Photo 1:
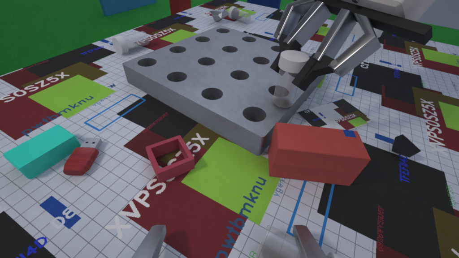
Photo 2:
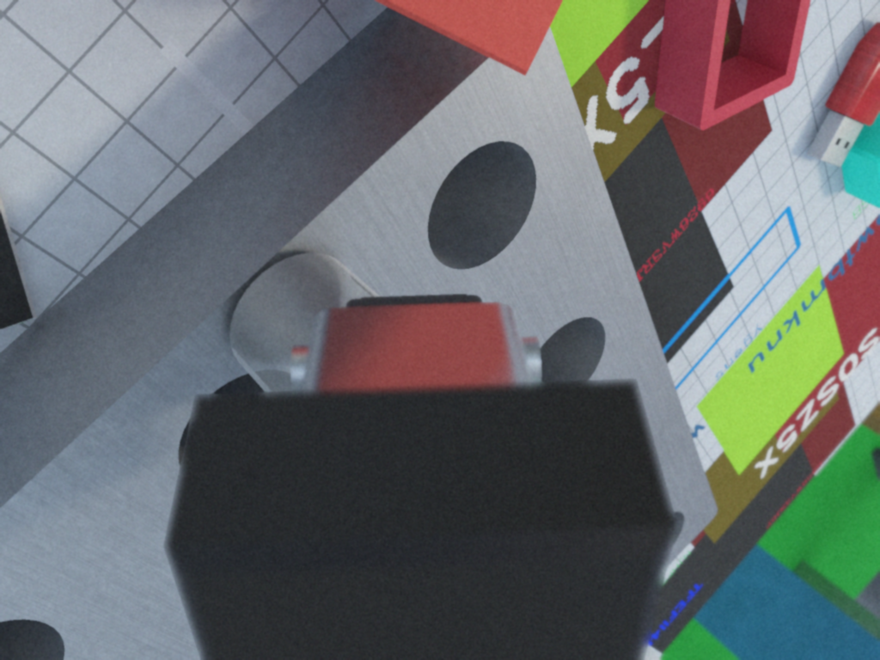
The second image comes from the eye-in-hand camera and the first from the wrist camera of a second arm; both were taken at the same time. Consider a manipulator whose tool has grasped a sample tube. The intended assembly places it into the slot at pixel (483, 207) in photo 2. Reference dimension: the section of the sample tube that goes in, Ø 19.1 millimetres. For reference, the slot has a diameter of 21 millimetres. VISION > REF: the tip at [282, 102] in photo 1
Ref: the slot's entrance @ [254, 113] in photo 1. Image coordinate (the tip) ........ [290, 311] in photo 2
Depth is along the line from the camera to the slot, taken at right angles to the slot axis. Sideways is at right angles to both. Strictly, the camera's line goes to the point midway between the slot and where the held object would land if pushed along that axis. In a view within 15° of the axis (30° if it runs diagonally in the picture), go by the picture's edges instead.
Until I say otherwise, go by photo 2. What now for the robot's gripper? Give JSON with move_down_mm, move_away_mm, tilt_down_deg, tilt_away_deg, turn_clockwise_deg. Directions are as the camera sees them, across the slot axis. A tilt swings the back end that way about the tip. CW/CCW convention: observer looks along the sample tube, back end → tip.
{"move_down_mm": -28.6, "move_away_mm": 18.4, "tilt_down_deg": -1, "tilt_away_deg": -1, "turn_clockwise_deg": 0}

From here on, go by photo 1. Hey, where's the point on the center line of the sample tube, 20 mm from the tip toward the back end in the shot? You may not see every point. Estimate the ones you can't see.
[287, 83]

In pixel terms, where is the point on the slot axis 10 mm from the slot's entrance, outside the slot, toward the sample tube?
[256, 104]

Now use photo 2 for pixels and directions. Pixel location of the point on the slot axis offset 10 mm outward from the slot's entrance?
[528, 236]

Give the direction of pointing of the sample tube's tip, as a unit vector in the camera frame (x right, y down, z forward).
[-0.61, -0.52, 0.60]

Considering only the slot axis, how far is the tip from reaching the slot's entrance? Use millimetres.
0.3 mm

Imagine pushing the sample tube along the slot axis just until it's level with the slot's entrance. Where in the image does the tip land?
[289, 310]

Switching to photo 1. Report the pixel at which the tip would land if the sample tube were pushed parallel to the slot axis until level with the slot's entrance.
[282, 102]
